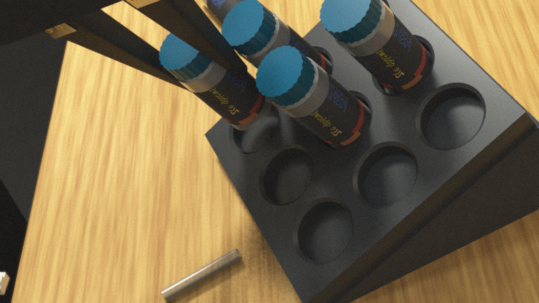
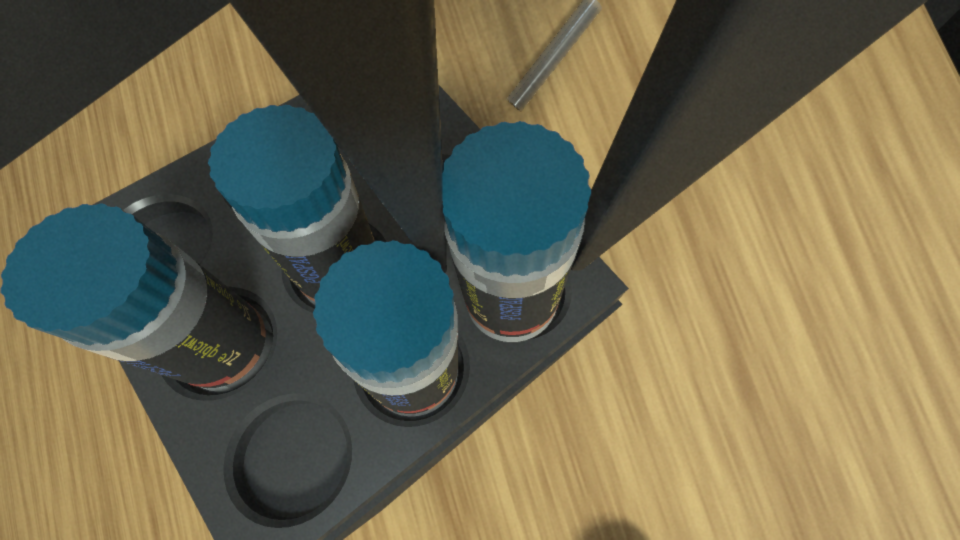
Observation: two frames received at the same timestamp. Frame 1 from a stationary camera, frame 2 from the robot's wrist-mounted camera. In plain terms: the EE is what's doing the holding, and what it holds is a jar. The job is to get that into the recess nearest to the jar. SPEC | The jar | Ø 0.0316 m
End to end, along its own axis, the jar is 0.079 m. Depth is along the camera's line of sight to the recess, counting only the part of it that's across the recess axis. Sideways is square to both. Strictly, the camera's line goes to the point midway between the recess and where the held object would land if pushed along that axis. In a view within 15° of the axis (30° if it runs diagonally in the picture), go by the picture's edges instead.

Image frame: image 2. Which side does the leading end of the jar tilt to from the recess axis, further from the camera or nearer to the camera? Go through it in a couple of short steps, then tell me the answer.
If it were straight, the jar would be seen about 20° from end-on
It's seen about 16° from end-on
Its rear end leans 20 - 16 = 4° nearer to the camera, so its leading end points further from the camera
Answer: Further
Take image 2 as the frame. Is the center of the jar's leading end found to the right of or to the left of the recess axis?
Left
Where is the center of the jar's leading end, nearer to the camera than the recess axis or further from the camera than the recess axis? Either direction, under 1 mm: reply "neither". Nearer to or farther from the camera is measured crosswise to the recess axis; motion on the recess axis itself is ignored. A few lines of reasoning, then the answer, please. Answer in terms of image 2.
Image 2: leading end at (511, 298), recess at (517, 287)
Image 1: leading end at (251, 109), recess at (253, 125)
Let g be the gap along the axis, d the offset away from image 2's camera, and s the offset to the right in image 2
s ≈ -1.0 mm
In image 2 it looks -4.3 mm out along the axis: 0.36 g + 0.93 d + 0.01 s = -4.3
In image 1 it looks 6.6 mm out along the axis: 0.69 g - 0.2 d + 0.69 s = 6.6
Solving: g = 8.3 mm, d = -7.8 mm
Answer: Nearer
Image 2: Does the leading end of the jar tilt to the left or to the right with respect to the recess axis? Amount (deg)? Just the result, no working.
4 deg right
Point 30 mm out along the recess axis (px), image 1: (225, 106)
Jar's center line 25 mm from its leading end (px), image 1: (231, 91)
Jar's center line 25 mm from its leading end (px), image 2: (511, 274)
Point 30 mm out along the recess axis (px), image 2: (528, 253)
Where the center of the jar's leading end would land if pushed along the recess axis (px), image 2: (509, 305)
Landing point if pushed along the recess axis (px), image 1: (258, 114)
